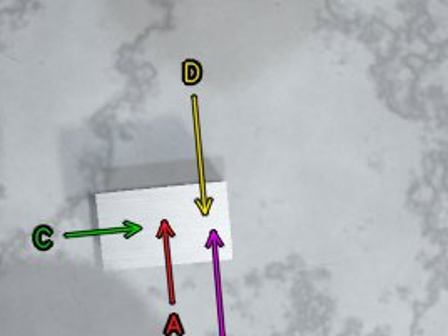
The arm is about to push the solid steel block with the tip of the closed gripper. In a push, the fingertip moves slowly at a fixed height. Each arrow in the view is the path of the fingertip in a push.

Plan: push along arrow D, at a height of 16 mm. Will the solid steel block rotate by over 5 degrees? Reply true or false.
true

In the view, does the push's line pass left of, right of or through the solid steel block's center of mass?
Right of it

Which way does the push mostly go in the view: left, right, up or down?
down

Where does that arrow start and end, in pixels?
From [194, 96] to [205, 213]
